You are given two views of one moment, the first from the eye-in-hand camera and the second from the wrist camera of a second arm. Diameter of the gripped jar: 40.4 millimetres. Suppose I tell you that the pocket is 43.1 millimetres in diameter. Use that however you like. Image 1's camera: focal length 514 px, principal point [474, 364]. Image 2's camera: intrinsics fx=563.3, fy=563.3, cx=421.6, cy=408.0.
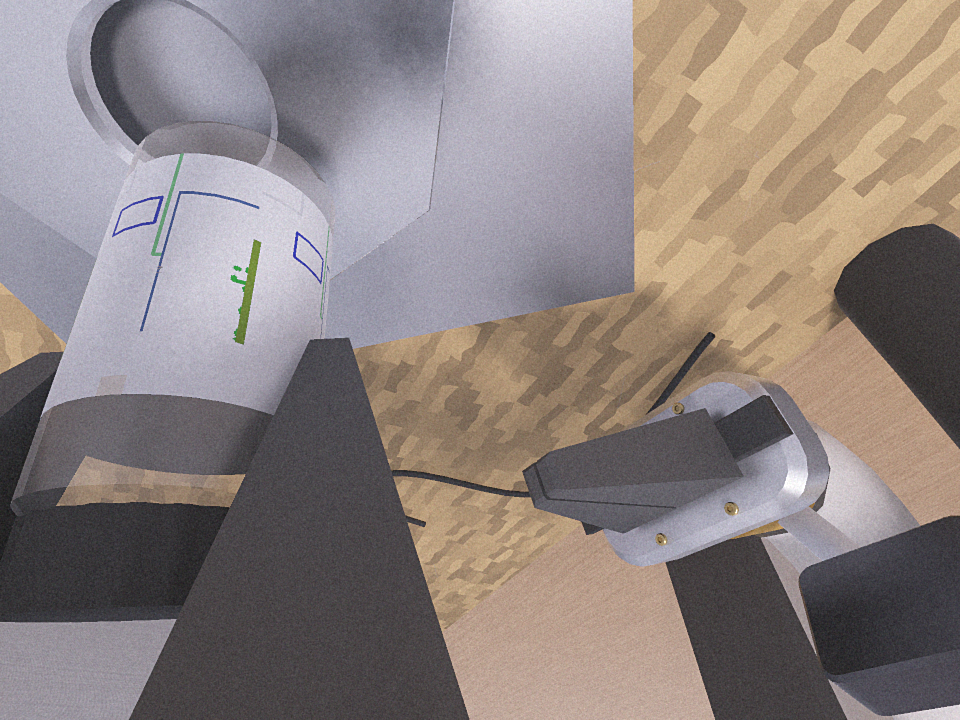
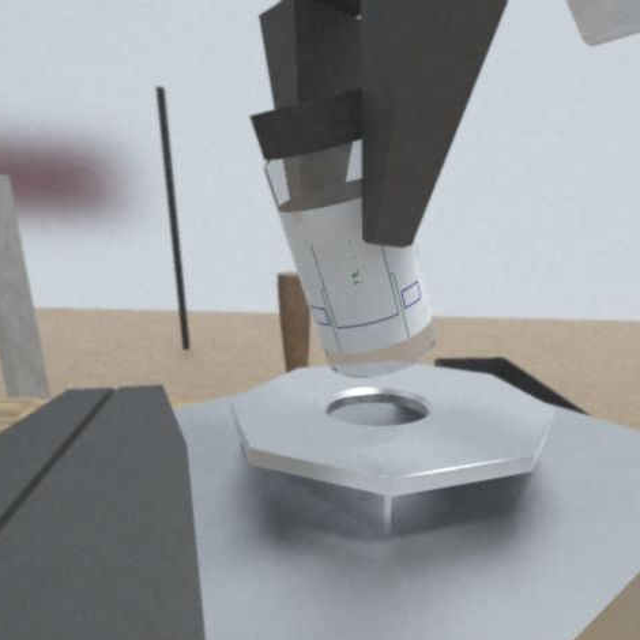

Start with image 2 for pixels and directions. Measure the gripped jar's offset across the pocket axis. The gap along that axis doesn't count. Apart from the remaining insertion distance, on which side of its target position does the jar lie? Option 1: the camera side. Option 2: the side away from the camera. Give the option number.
1
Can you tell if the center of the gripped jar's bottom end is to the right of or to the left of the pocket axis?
Right
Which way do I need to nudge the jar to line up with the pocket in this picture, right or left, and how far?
Left, 1.8 mm
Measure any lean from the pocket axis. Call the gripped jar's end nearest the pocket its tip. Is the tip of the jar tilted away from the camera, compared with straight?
Yes
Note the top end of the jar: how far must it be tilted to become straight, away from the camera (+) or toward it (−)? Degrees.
10°
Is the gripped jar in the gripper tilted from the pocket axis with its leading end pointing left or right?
Right
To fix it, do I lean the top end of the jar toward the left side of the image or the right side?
Right side
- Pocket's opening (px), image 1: [177, 104]
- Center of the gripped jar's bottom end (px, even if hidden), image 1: [241, 195]
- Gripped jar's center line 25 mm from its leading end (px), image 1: [222, 287]
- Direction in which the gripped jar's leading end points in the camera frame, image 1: [-0.06, -0.89, 0.46]
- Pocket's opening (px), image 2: [377, 405]
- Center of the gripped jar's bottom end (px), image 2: [383, 353]
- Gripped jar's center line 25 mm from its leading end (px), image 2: [365, 288]
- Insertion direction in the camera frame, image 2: [-0.04, 0.94, 0.34]
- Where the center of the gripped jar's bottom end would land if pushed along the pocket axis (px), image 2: [381, 425]
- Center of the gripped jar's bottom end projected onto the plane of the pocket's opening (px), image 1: [272, 144]
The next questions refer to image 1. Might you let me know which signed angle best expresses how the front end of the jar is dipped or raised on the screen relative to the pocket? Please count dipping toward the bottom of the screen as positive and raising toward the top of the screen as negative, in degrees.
-18°
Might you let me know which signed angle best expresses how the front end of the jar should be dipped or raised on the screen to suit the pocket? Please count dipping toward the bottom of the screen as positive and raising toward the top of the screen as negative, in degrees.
+18°
